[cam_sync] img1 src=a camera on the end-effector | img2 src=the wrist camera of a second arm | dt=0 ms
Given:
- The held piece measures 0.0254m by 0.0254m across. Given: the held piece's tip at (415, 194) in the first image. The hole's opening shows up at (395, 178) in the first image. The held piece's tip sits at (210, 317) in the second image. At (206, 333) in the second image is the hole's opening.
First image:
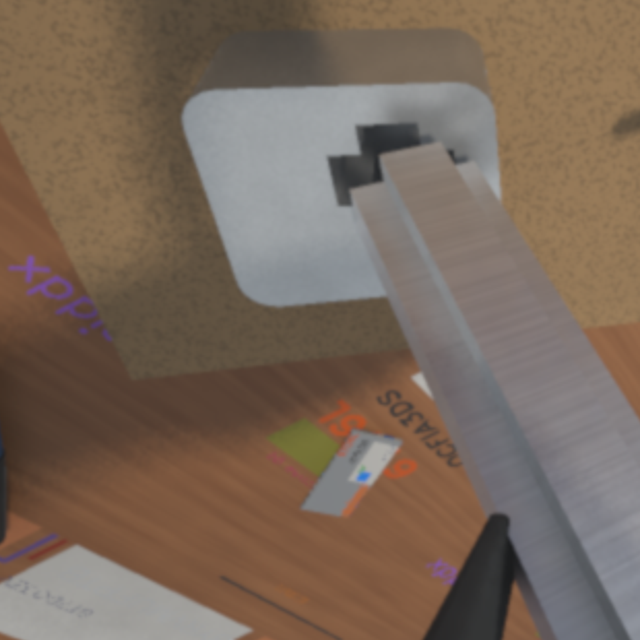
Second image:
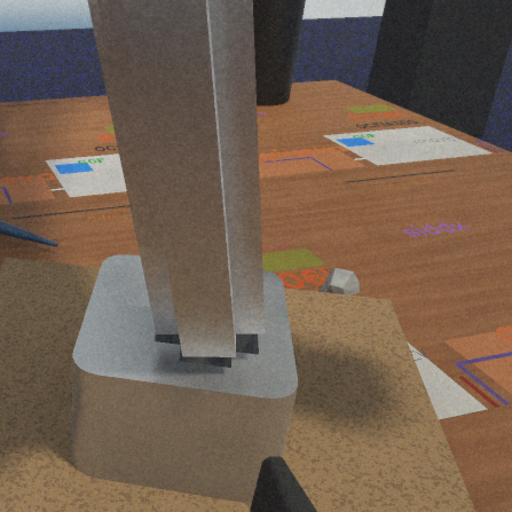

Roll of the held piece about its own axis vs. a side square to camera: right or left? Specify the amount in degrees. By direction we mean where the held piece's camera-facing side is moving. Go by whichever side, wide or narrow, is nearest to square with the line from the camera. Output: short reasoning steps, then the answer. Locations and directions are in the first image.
Across its tip, its midline runs from (359, 207) to (468, 181)
Square to the camera, that would run from (363, 218) to (465, 170)
So it's rolled about 15° right
=> Right, 15 degrees

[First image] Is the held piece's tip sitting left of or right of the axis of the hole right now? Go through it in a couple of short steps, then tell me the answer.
Tip at (415, 194), hole at (395, 178)
Gap along the axis ≈ 7.8 mm
Pushed straight in, it lands at (415, 176)
Its miss has a component of 19.8 px right
Scale that way ≈ 4.86 px/mm
Offset = 19.8 / 4.86 = 4.1 mm
=> Right

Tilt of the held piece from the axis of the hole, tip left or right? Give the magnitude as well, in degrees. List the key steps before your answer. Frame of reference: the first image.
Tip at (415, 194)
50 mm back along its center line: (509, 368)
If it were straight, that would be at (414, 354)
The difference has a component of 97.7 px right
At about 6.22 px/mm, that's 97.7 / 6.22 = 15.7 mm
Its tail end leans asin(15.7 / 50) = 18° that way, so its tip points left
=> Left, 18 degrees

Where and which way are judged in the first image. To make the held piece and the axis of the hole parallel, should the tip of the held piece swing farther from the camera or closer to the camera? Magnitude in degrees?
Farther, 7 degrees
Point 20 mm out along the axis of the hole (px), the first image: (393, 228)
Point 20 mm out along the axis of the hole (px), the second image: (214, 265)
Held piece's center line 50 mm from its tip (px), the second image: (190, 154)
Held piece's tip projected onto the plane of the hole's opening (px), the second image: (207, 343)
